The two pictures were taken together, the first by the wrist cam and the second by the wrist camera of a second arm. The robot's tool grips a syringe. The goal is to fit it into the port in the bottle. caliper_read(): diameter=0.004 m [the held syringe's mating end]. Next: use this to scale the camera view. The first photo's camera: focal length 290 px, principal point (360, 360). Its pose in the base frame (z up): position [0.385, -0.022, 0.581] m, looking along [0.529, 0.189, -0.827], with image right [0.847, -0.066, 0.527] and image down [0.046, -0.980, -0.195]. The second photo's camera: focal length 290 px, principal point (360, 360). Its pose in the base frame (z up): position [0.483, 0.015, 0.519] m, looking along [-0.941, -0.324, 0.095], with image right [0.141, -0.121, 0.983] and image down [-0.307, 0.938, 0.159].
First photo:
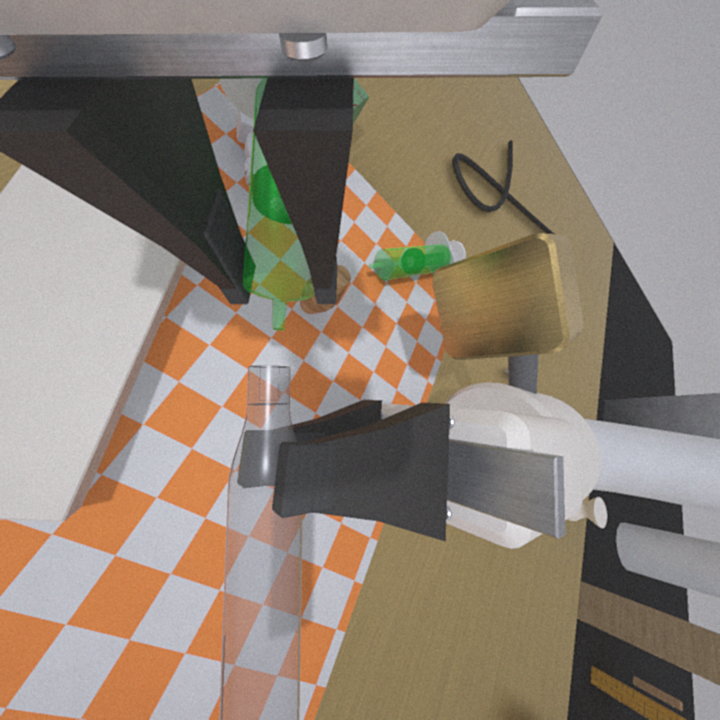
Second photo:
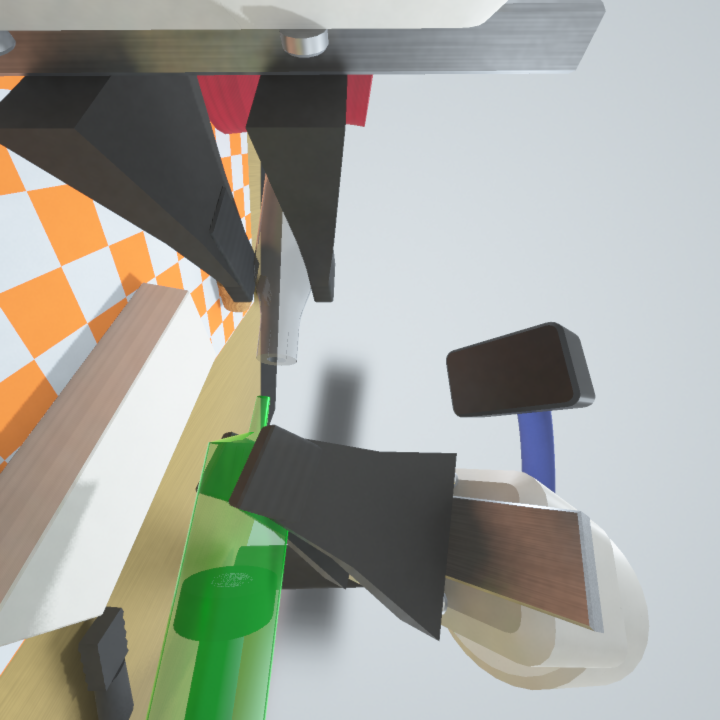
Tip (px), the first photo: (278, 329)
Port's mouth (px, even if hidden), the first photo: (269, 366)
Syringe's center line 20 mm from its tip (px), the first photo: (281, 262)
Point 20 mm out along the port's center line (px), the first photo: (271, 293)
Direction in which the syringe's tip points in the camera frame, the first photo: [0.00, 0.99, -0.15]
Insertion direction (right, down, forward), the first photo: [0.00, 1.00, -0.09]
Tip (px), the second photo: (263, 397)
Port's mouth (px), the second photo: (276, 360)
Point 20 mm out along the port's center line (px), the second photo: (269, 435)
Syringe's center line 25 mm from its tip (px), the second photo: (244, 508)
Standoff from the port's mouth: 11 mm
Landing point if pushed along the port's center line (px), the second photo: (267, 356)
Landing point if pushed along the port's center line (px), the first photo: (277, 367)

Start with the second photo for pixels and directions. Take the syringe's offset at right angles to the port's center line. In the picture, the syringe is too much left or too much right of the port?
Too much left

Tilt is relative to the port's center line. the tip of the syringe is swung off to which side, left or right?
right

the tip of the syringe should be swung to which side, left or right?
left

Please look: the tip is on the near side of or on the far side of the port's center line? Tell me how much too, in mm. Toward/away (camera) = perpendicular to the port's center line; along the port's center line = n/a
2 mm to the near side

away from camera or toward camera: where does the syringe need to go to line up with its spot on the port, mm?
away from camera, 2 mm

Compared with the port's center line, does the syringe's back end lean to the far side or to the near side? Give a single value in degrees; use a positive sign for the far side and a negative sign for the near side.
-2

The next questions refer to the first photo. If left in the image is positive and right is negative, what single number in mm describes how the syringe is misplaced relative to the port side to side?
-2 mm

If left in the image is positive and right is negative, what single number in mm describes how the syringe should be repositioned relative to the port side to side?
+2 mm
